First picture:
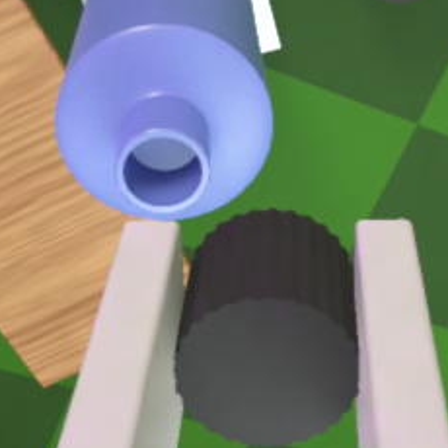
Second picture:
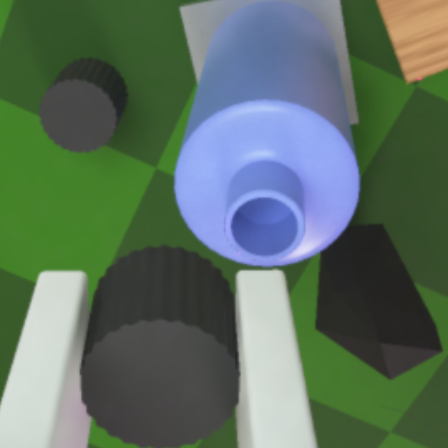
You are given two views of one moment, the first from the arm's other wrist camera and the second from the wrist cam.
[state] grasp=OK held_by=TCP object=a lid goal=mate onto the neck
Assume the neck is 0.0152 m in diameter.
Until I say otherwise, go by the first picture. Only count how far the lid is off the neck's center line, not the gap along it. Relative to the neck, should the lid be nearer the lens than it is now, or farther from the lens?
Nearer
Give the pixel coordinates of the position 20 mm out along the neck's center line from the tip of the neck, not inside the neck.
[159, 238]
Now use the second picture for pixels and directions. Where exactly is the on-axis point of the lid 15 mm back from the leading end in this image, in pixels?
[160, 366]
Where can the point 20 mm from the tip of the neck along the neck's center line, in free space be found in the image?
[261, 284]
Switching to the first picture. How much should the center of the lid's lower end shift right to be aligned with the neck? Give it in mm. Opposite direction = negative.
-15.1
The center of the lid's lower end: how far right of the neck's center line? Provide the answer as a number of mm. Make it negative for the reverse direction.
+15.1
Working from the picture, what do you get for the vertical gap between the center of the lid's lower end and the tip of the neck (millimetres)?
29.9 mm
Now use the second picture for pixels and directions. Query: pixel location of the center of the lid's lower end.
[163, 306]
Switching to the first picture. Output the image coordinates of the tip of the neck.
[162, 172]
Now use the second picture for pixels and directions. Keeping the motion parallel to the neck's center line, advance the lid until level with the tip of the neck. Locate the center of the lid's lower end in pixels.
[183, 217]
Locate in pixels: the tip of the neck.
[264, 227]
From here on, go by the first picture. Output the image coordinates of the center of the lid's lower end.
[271, 279]
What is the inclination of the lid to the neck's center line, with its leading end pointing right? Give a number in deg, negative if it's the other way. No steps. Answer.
+5.6
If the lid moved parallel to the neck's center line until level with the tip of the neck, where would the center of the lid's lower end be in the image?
[258, 175]
